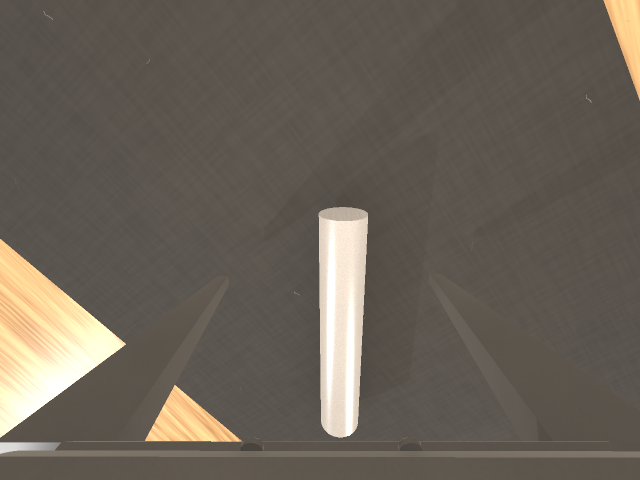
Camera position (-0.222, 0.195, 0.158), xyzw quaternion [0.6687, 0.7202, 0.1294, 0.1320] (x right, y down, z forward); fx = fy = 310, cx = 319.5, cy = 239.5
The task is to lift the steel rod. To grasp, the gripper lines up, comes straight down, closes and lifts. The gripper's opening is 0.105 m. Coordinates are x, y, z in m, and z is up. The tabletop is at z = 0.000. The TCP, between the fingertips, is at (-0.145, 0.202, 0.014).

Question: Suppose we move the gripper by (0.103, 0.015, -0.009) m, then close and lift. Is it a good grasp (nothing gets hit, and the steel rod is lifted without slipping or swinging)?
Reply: No.
